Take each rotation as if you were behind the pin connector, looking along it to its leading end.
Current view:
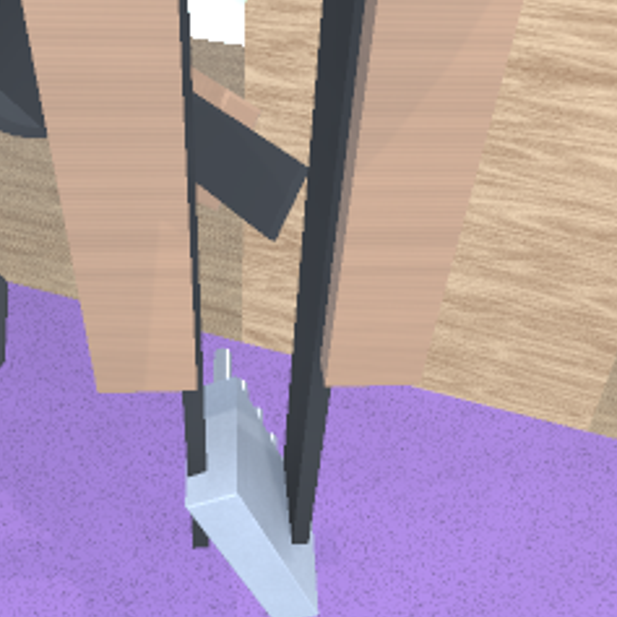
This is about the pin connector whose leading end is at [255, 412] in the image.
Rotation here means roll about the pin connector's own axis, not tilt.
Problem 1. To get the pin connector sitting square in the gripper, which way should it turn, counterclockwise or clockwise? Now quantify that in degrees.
23 degrees clockwise

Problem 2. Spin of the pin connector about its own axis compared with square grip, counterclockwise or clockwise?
Counterclockwise
